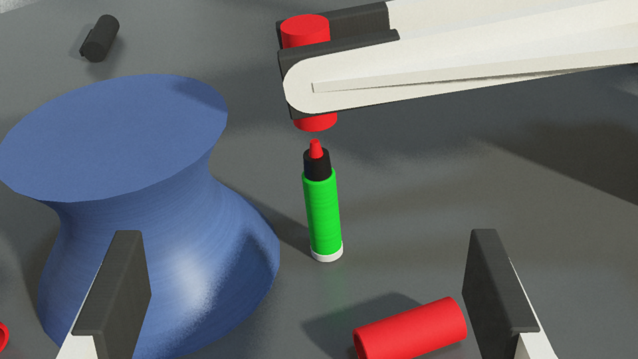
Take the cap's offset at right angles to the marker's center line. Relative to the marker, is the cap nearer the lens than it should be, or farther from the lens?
Nearer
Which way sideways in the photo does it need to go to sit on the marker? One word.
left
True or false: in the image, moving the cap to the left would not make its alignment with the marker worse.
True
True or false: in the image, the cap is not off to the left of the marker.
True
